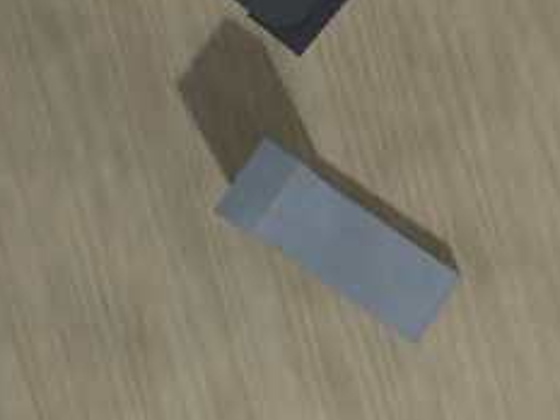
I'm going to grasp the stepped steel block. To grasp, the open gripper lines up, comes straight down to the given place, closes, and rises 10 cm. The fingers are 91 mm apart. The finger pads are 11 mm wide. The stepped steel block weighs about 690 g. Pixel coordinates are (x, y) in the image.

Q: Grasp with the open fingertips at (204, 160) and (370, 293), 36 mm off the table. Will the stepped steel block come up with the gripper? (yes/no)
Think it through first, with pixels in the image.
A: Way in: clear.
The fingers overlap it by 33 mm from their tips.
Width at the pads: 18 mm
Once gripped, the pads press on it head-on.
Weight: about 690 g
Center of mass: (325, 233), 22 mm horizontally from the middle of where it's gripped
The pads can hold that.
Answer: yes
